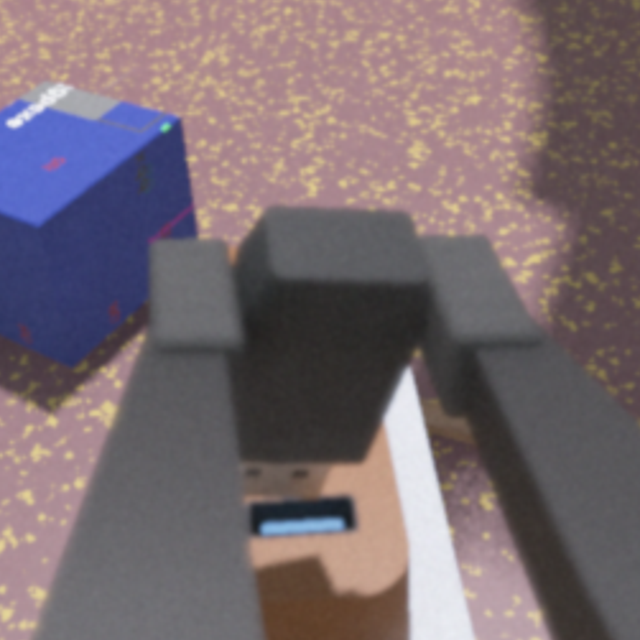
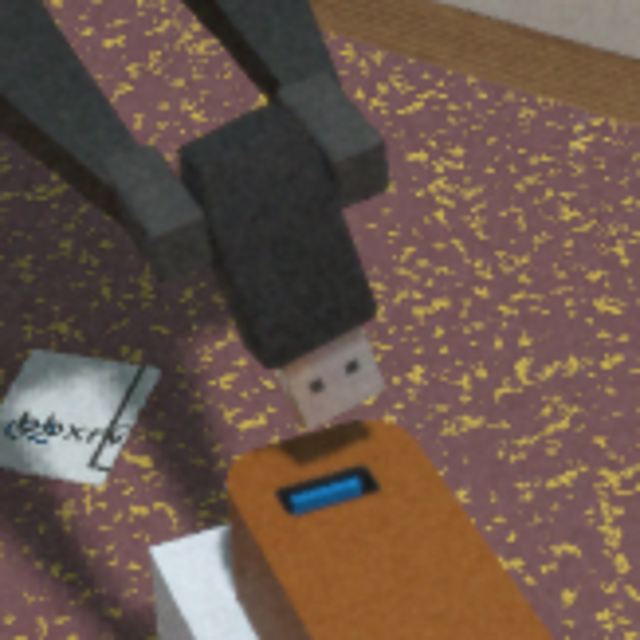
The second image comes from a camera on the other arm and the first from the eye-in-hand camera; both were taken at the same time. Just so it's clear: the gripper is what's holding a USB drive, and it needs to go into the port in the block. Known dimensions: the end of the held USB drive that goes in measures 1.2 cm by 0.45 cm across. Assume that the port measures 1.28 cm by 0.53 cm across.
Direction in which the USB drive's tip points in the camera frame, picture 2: [0.33, 0.79, 0.51]
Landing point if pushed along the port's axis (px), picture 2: [342, 466]
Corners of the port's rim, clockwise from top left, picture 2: [276, 491], [364, 465], [379, 489], [291, 516]
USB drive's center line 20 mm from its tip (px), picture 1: [298, 381]
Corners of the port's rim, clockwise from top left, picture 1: [247, 503], [351, 495], [357, 530], [249, 537]
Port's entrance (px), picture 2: [327, 490]

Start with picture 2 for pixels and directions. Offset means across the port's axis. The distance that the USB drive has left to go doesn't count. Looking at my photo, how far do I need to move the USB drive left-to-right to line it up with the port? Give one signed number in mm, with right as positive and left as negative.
-2 mm
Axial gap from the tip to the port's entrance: 11 mm

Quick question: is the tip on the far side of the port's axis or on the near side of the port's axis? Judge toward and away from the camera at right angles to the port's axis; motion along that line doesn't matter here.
Far side

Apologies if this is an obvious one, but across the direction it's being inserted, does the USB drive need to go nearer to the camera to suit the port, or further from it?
nearer
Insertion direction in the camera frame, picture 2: [0.03, 0.76, 0.65]
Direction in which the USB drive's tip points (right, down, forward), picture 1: [-0.08, 0.67, 0.74]
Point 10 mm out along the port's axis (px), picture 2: [326, 434]

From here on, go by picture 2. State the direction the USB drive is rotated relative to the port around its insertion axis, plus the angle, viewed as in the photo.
counterclockwise, 3°

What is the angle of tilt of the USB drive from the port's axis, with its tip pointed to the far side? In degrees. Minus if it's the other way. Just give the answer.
-7

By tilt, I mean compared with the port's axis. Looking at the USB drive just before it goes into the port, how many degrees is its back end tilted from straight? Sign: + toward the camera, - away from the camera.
-7°
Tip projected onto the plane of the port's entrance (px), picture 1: [273, 542]
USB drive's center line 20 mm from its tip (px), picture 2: [291, 279]
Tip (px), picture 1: [265, 480]
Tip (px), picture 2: [341, 405]
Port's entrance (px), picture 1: [301, 516]

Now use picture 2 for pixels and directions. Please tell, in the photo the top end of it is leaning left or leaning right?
left

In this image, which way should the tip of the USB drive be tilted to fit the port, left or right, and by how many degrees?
Left, 17 degrees

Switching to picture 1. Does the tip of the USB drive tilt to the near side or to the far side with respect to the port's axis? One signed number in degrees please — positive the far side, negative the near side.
14
